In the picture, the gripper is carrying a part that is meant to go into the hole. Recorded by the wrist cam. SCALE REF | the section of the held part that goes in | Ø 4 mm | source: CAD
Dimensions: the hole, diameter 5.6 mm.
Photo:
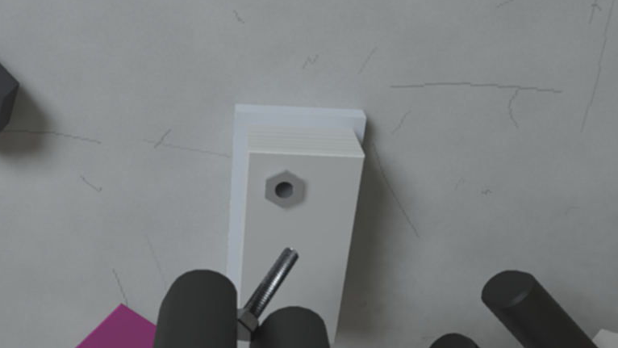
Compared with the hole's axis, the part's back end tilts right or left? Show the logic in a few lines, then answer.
Tip at (291, 253)
20 mm back along its center line: (248, 316)
If it were straight, that would be at (300, 315)
The difference has a component of 52.5 px left
At about 4.93 px/mm, that's 52.5 / 4.93 = 10.6 mm
Its back end leans asin(10.6 / 20) = 32° that way, so its tip points right
Answer: left
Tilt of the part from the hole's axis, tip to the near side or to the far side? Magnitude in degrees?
near side, 5°
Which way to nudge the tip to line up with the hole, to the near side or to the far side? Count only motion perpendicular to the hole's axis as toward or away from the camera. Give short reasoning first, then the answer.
Tip at (291, 253), hole at (284, 190)
Gap along the axis ≈ 32.3 mm
Pushed straight in, it lands at (281, 184)
Its miss has a component of 6.4 px to the near side
Scale that way ≈ 3.03 px/mm
Offset = 6.4 / 3.03 = 2.1 mm
Answer: far side
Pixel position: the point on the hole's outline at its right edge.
(293, 188)
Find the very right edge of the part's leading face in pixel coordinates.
(299, 255)
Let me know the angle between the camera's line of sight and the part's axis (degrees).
51°
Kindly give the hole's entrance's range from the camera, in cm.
15.9 cm
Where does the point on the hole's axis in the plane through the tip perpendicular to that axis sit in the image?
(294, 260)
